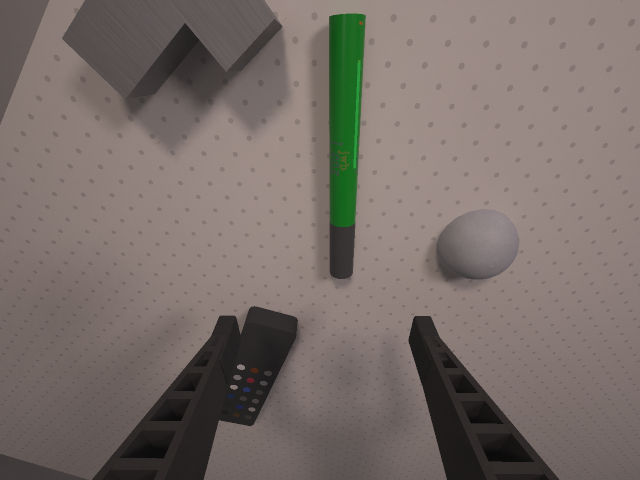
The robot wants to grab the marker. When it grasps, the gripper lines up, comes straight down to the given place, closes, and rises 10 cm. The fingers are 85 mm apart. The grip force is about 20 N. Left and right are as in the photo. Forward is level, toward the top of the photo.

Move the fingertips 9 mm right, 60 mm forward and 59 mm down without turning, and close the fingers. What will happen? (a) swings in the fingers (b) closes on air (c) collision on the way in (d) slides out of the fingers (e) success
e
